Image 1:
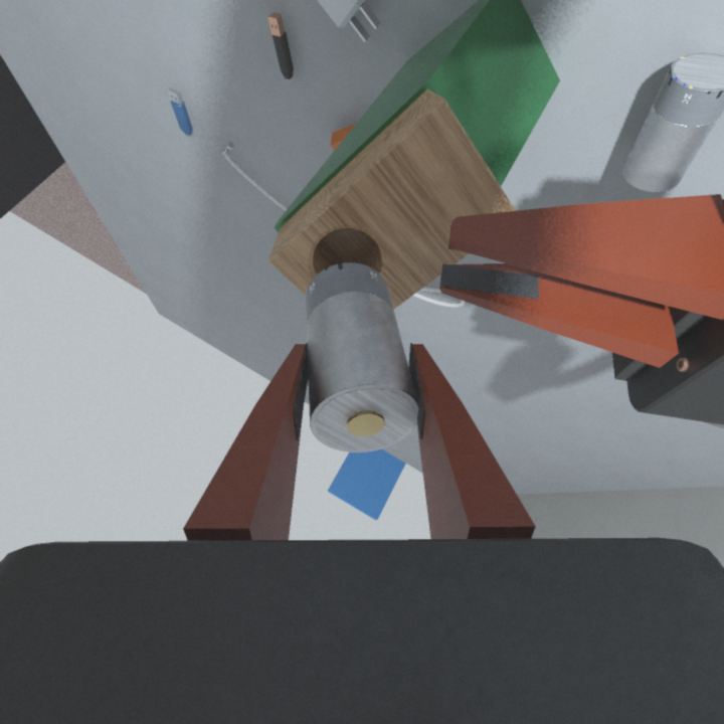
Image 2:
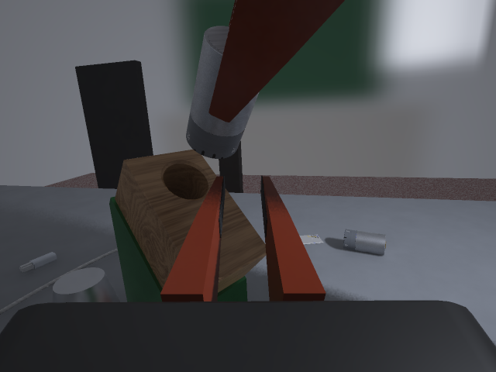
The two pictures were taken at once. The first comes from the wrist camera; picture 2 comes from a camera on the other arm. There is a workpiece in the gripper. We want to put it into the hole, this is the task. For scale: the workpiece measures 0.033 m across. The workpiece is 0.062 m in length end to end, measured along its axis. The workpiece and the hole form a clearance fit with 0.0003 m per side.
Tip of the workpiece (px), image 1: (347, 298)
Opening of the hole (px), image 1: (347, 264)
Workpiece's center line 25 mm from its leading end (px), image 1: (353, 340)
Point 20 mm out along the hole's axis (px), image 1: (347, 283)
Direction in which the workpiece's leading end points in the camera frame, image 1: [-0.11, -0.71, 0.70]
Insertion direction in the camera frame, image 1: [-0.03, -0.59, 0.81]
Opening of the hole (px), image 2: (187, 179)
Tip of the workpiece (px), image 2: (212, 139)
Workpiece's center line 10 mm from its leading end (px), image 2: (215, 127)
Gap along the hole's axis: 40.6 mm
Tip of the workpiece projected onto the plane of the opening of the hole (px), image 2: (192, 180)
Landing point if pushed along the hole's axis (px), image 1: (347, 257)

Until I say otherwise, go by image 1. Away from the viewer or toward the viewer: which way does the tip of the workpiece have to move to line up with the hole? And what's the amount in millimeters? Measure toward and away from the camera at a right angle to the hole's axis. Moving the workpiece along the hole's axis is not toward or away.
3.5 mm away

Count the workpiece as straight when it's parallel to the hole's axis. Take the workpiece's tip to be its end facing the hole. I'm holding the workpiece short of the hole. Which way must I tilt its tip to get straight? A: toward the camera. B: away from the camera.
B

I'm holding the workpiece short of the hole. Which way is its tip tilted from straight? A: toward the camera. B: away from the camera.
A

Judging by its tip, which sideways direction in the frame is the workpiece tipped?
Left

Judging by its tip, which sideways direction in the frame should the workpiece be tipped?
Right

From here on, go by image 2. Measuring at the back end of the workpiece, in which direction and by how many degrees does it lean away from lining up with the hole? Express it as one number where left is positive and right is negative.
+8.0°

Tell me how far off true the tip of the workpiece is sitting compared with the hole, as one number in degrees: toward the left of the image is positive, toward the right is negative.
-8.0°
